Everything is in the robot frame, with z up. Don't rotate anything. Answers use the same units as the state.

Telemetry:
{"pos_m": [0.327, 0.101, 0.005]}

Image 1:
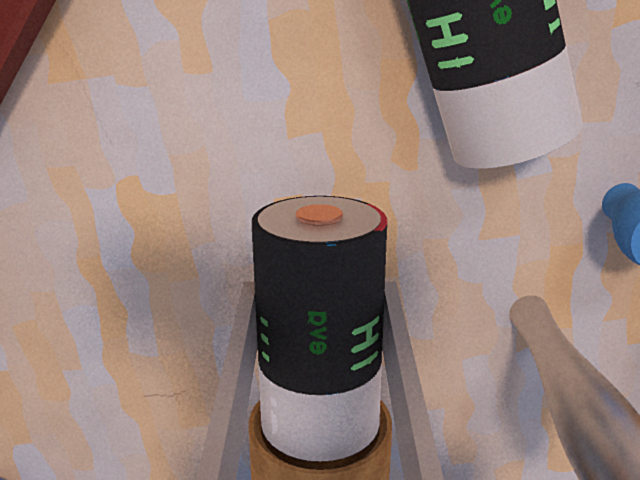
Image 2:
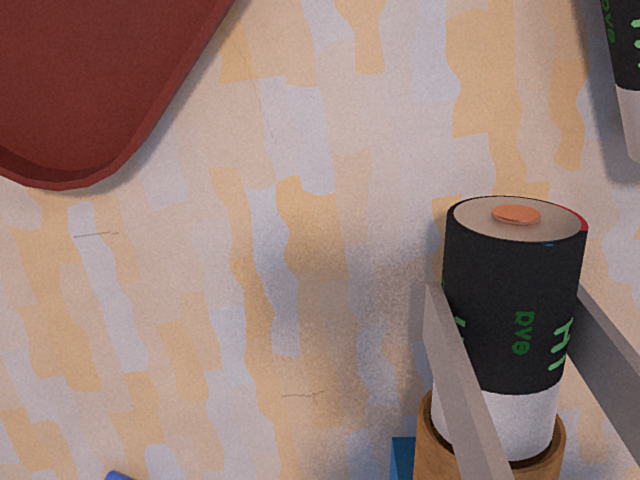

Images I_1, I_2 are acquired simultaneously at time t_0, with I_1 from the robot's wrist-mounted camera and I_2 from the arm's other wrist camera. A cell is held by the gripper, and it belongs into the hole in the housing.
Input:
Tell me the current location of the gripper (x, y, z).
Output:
[0.327, 0.101, 0.005]
